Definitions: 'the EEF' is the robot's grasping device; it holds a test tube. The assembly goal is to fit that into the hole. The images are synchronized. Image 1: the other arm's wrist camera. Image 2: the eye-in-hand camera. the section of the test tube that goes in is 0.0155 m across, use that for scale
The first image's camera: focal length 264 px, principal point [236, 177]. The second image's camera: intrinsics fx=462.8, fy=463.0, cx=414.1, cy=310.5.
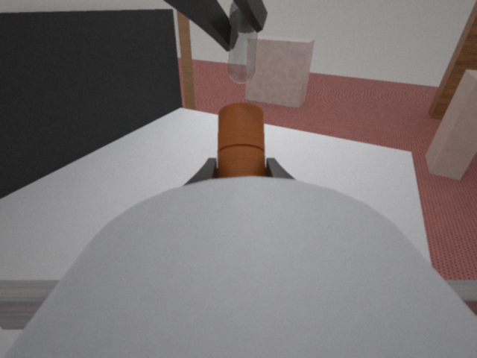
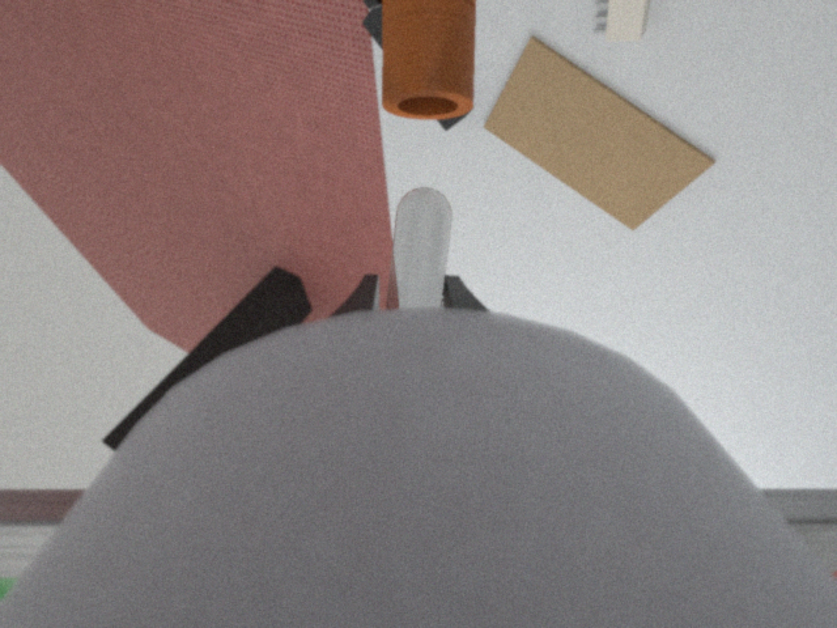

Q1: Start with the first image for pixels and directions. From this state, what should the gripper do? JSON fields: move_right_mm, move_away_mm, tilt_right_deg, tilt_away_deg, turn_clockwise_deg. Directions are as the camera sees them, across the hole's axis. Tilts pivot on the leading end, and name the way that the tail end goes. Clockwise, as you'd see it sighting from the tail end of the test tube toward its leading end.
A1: {"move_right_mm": 0.2, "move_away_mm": -0.2, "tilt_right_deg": -4, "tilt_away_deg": 4, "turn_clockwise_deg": 0}
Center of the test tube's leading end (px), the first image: [240, 81]
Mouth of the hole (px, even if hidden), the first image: [240, 115]
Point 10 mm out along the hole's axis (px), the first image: [240, 98]
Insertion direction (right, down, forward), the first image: [0.00, 0.96, -0.28]
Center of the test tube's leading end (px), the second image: [427, 188]
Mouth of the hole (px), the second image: [427, 106]
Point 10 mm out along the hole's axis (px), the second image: [427, 145]
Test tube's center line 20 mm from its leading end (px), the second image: [419, 261]
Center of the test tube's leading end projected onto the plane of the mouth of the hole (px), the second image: [428, 106]
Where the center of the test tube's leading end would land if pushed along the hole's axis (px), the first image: [240, 115]
